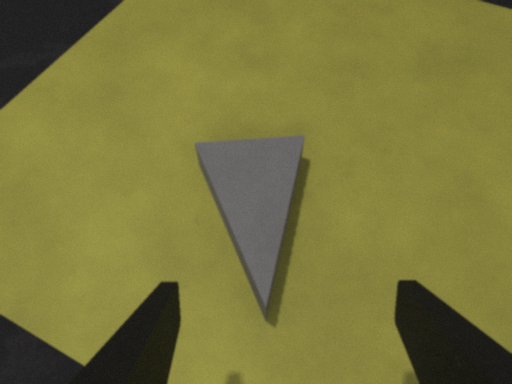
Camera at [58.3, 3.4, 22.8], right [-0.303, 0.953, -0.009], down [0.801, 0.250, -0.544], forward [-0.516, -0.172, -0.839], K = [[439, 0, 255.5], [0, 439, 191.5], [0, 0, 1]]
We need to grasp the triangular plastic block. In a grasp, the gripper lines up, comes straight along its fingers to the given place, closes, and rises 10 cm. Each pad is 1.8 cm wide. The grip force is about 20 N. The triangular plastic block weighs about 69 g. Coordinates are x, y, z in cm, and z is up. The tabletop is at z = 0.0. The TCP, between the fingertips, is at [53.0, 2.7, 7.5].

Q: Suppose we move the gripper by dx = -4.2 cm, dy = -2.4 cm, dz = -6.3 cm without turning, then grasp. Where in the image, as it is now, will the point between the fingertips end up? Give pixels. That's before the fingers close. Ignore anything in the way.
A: [258, 253]

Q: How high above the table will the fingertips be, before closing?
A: 1.3 cm

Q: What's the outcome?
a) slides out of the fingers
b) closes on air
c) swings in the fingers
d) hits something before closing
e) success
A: e

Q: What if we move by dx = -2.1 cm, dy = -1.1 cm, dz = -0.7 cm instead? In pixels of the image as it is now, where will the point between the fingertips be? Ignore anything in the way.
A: [275, 248]

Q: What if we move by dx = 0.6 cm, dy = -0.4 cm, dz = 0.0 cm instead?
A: [273, 312]

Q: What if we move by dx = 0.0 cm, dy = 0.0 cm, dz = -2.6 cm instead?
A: [284, 322]

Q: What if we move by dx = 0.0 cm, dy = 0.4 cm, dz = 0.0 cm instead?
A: [299, 304]

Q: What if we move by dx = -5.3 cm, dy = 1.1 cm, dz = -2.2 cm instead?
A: [340, 216]

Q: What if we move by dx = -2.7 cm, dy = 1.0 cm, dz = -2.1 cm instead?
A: [325, 264]

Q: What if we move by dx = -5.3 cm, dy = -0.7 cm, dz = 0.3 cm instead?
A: [306, 175]
